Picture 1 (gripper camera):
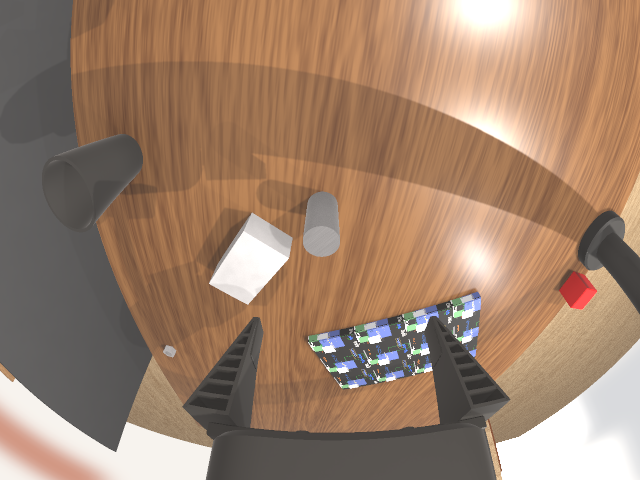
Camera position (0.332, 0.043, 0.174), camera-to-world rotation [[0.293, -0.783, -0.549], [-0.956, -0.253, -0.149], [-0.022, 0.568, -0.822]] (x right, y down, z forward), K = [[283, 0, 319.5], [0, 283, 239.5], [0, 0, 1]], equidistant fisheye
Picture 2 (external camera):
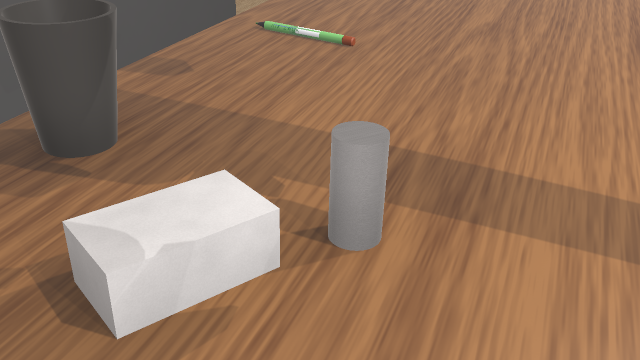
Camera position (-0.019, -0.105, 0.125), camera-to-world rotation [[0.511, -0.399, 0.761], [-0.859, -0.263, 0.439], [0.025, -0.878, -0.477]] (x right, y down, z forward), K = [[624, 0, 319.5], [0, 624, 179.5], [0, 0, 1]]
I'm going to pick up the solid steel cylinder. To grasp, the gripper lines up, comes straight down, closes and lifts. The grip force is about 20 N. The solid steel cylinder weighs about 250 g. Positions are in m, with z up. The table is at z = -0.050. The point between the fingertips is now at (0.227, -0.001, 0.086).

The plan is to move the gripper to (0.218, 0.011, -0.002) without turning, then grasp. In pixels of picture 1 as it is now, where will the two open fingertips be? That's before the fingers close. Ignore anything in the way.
(265, 236) and (377, 236)

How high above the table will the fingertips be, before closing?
0.048 m

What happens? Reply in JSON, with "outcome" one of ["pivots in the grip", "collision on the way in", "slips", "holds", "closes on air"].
{"outcome": "holds"}

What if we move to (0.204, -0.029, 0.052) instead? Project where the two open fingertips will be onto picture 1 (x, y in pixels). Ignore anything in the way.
(307, 314) and (431, 311)

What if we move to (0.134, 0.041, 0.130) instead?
(177, 430) and (300, 448)
